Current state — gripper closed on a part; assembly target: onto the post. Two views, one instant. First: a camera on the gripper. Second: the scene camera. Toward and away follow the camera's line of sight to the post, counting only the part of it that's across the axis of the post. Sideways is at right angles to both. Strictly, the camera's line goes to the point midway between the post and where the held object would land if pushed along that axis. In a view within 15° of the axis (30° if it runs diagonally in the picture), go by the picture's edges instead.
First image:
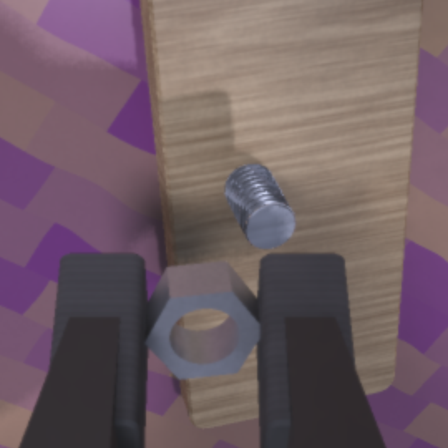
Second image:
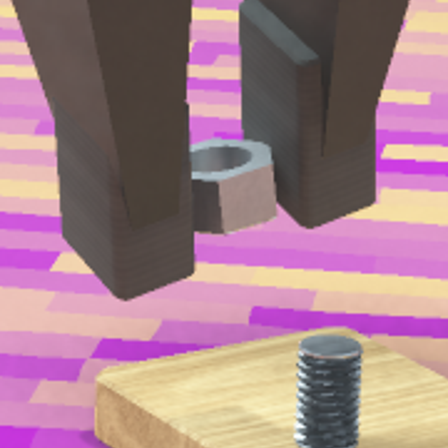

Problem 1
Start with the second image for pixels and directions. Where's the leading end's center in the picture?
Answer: (221, 214)
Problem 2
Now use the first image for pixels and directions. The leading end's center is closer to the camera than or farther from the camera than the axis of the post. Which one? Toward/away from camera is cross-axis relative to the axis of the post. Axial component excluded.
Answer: Closer
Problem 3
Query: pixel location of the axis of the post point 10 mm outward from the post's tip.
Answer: (291, 266)
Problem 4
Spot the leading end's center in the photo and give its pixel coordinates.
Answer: (200, 303)
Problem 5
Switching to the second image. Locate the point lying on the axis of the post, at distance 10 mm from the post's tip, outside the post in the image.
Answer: (333, 264)
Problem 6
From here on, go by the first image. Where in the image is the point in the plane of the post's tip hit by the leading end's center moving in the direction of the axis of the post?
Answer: (172, 231)
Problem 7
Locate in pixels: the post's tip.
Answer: (270, 227)
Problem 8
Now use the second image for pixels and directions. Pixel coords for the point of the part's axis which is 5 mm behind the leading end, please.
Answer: (217, 173)
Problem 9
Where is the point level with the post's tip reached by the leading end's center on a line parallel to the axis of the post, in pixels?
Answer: (217, 357)
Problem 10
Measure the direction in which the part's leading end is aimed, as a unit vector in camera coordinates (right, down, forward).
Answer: [0.10, 0.96, 0.25]
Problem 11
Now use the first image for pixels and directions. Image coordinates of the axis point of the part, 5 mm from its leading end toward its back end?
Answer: (203, 327)
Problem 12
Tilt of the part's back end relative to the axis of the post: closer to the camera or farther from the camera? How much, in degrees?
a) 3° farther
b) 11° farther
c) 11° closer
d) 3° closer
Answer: d
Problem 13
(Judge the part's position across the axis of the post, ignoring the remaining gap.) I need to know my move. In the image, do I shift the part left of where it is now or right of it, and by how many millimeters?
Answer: Right of it, 13 mm
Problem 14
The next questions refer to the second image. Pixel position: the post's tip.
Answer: (330, 344)
